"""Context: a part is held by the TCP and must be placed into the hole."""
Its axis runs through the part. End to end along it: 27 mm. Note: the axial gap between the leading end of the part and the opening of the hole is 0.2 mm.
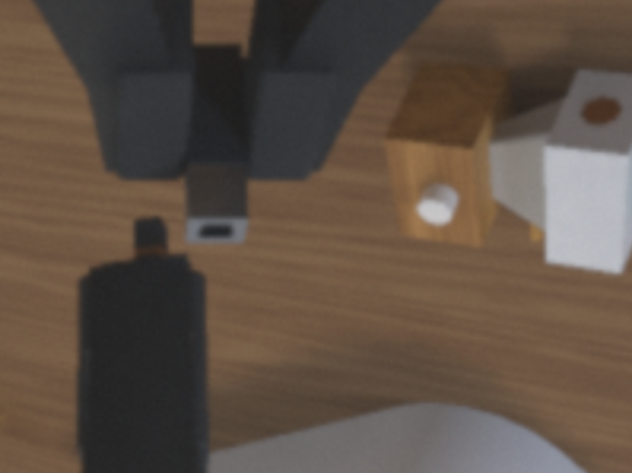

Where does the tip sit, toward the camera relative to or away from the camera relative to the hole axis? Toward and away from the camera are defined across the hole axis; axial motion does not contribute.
Toward
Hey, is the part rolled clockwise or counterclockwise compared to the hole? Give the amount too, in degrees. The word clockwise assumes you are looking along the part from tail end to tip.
Hard to tell from this view: probably between 14° clockwise and 30° counterclockwise. I'd look again from closer, or from another side.
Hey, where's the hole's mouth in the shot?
[216, 230]
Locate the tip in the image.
[149, 222]
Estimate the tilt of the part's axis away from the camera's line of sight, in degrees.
61°
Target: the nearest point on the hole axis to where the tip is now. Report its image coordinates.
[216, 231]
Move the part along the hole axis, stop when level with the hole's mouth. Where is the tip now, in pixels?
[149, 221]
